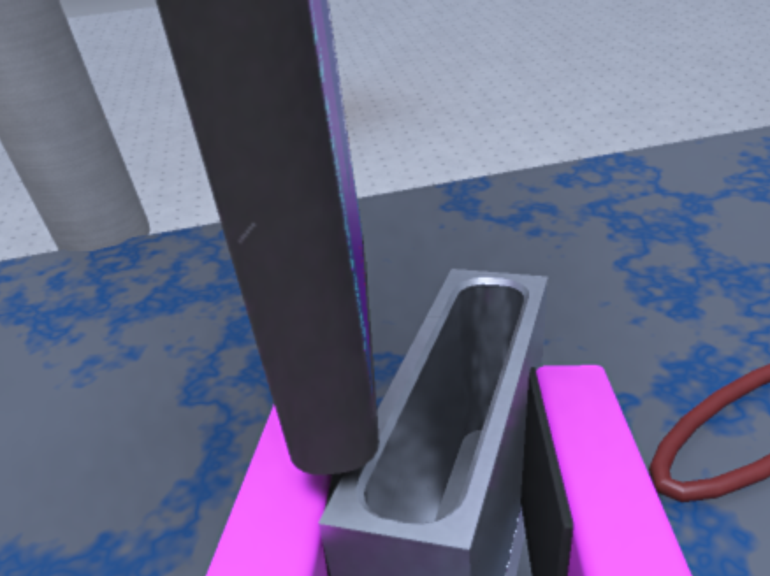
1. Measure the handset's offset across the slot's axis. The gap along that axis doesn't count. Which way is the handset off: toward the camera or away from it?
Away from the camera, 5.1 mm.
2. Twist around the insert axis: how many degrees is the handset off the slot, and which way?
21°, counterclockwise
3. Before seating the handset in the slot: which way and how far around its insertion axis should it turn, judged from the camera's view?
clockwise 21°
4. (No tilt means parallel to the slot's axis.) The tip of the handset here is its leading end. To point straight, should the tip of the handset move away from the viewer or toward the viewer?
toward
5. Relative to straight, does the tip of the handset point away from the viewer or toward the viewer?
away
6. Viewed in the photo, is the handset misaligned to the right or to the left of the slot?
Left
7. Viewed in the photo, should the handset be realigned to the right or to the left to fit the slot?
Right
